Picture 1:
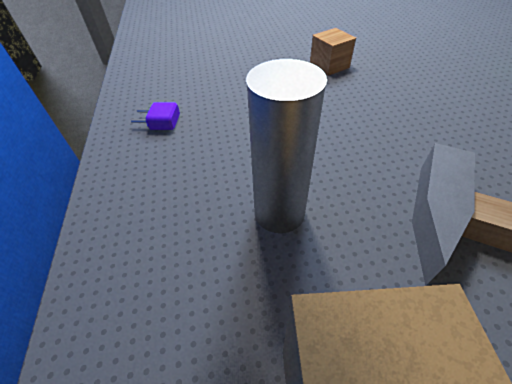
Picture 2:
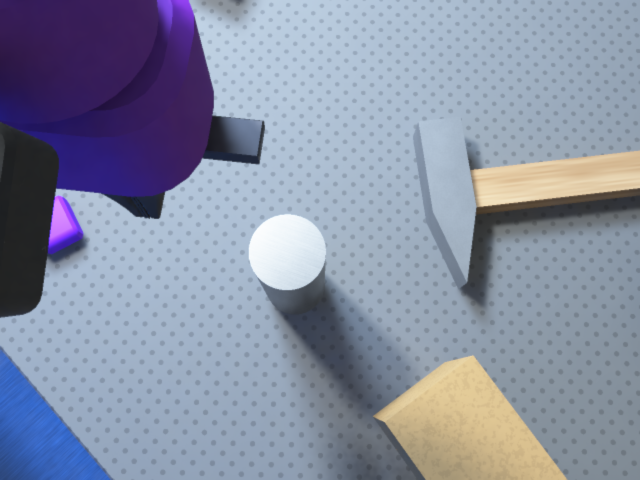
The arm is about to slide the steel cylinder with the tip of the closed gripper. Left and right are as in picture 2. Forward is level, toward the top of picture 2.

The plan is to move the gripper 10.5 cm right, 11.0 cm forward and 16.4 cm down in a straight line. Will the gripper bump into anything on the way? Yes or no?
No
